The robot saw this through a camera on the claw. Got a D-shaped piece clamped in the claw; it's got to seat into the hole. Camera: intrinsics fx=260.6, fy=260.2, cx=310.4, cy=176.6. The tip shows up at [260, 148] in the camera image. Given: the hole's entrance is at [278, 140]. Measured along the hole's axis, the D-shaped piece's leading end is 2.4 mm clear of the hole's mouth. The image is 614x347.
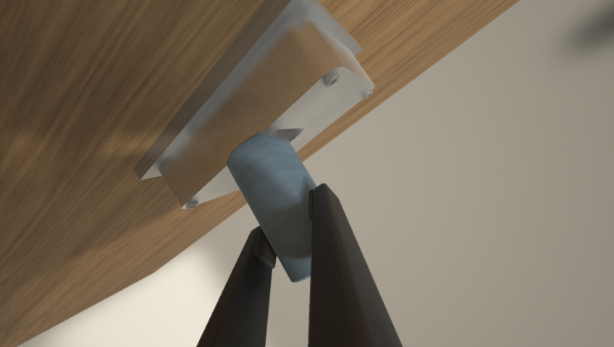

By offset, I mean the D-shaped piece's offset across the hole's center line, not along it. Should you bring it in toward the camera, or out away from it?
Out away from it
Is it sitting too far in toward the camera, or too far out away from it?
Too far in toward the camera
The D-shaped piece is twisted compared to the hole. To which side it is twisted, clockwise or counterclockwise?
Clockwise
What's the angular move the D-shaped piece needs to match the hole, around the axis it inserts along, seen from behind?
10 degrees counterclockwise
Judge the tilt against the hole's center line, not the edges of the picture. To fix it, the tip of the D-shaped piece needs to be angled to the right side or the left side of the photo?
It needs to be angled to the left side.
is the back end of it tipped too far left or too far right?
left
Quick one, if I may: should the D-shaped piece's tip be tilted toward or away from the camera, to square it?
Toward
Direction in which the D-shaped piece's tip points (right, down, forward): [-0.52, -0.84, 0.17]
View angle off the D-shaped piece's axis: 69 degrees
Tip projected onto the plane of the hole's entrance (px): [256, 143]
